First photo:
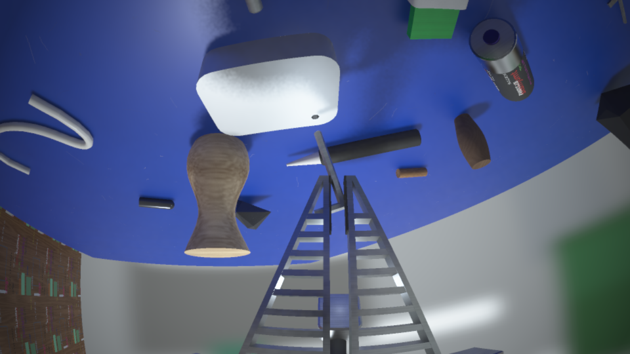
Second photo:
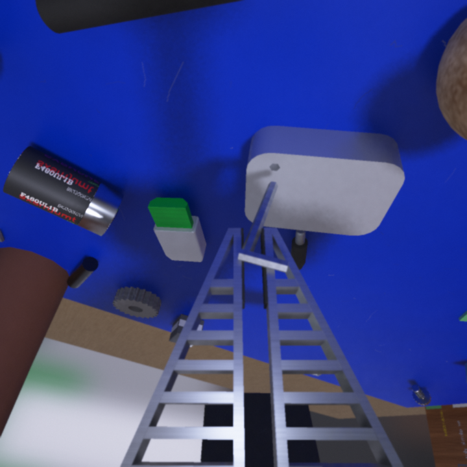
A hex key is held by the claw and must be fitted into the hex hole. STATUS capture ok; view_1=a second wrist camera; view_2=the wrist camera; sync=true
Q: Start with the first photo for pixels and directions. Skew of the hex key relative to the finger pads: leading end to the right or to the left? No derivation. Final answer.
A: left

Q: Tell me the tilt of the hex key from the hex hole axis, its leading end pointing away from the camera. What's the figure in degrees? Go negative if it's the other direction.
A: -9

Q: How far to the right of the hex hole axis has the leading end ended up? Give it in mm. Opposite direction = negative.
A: -0.1

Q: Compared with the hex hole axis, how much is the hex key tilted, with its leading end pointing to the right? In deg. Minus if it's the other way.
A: -10

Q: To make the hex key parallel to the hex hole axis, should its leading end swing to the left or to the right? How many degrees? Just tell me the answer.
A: 10° right

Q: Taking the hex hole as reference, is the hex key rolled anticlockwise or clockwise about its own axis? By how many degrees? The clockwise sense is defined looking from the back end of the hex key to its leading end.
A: Unclear from this view: somewhere between 28° clockwise and 5° anticlockwise. A closer look or another angle would help.
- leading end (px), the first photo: (317, 132)
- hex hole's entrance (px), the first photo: (315, 117)
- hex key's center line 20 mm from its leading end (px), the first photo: (330, 169)
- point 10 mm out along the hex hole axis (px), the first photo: (317, 132)
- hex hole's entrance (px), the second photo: (274, 167)
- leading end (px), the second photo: (273, 184)
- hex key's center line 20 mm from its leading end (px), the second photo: (260, 218)
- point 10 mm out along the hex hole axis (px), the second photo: (273, 185)
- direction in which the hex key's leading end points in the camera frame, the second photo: [0.32, -0.67, 0.67]
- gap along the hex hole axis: 9.6 mm
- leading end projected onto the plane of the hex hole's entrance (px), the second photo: (275, 167)
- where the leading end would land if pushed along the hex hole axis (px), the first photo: (314, 116)

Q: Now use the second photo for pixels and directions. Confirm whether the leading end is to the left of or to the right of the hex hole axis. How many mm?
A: 0.1 mm right
